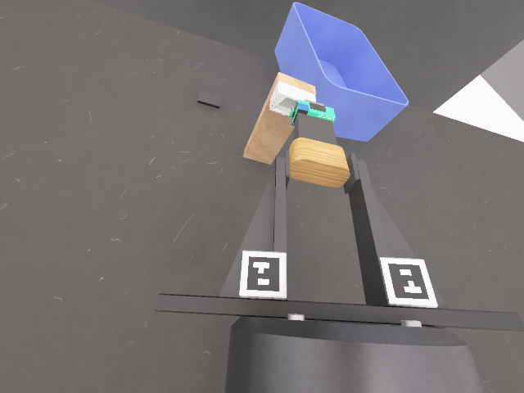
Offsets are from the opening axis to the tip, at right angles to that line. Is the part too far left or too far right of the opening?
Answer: right

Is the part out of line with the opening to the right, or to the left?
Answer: right

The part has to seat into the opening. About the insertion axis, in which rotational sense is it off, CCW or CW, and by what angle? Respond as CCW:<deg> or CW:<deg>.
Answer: CCW:8.3

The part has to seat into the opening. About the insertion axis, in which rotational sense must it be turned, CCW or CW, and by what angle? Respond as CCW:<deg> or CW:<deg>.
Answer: CW:8.3

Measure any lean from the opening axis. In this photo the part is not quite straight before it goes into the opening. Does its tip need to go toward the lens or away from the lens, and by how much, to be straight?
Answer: Toward the lens, 6.6°
